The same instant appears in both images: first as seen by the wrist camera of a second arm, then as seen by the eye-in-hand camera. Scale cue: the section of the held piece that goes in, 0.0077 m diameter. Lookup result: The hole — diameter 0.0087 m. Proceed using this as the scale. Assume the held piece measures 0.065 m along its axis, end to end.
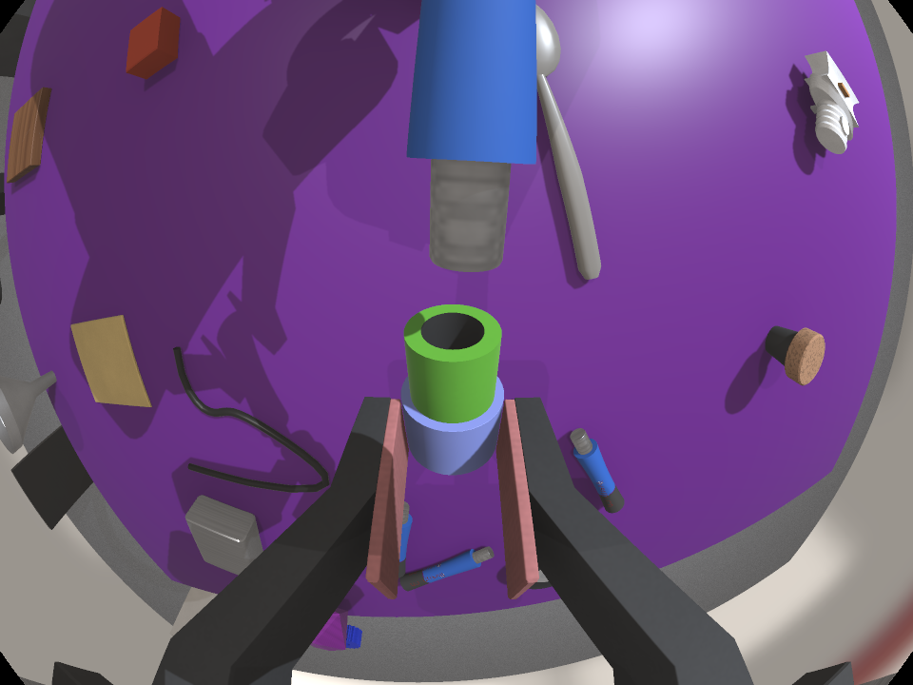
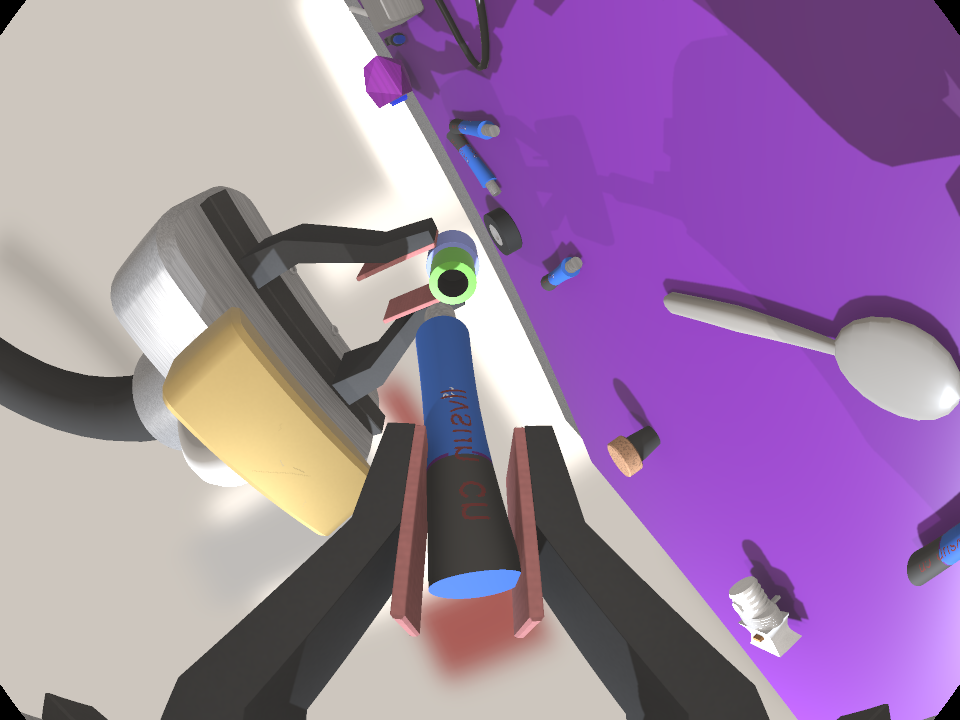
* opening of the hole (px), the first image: [452, 329]
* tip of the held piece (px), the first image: [466, 259]
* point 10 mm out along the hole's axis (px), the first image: [453, 261]
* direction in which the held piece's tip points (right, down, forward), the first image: [-0.04, 0.84, 0.55]
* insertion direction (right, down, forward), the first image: [-0.01, 0.79, 0.61]
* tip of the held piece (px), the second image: [439, 315]
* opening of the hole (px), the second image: [452, 283]
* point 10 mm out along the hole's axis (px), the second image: [453, 300]
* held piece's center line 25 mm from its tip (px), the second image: [447, 380]
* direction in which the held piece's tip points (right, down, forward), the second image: [-0.15, -0.61, 0.78]
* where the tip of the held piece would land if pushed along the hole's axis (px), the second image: [440, 293]
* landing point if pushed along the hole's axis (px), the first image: [463, 349]

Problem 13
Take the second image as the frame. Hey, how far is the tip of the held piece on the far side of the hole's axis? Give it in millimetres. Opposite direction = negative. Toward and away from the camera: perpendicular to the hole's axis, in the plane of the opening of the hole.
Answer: 3.1

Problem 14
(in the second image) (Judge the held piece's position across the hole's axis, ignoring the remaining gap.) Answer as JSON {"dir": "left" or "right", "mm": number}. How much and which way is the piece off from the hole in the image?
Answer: {"dir": "left", "mm": 3.3}

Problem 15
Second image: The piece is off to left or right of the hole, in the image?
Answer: Left

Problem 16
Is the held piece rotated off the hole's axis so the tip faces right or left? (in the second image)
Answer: left

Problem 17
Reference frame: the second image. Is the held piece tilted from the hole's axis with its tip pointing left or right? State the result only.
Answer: left

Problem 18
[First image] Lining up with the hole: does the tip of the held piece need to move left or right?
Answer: left

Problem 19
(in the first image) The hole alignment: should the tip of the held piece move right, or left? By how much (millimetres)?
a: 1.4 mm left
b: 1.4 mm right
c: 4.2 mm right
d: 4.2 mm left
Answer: a
